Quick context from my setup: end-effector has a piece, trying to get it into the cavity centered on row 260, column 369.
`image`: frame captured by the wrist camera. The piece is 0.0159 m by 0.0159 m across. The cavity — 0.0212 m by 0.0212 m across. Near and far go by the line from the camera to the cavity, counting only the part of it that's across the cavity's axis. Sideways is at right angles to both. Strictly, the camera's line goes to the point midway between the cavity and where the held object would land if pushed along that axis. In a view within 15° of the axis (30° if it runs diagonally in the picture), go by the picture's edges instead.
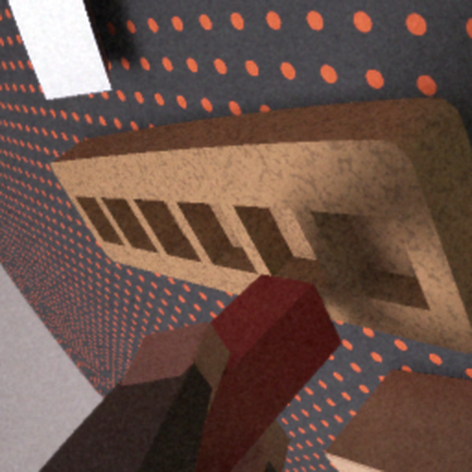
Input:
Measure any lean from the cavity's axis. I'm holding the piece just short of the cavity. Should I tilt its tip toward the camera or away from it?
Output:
Toward the camera.

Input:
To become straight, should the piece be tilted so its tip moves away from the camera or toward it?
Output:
It should be tilted so its tip moves toward the camera.

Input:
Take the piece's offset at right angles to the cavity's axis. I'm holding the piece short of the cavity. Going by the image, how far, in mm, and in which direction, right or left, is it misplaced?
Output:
3.2 mm, left

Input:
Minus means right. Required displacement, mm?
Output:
-3.2 mm

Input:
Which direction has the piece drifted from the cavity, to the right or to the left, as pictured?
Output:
It has drifted to the left.

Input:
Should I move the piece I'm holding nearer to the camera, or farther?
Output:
I should move it nearer.

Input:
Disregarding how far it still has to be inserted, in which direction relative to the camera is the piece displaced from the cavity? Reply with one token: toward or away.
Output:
away
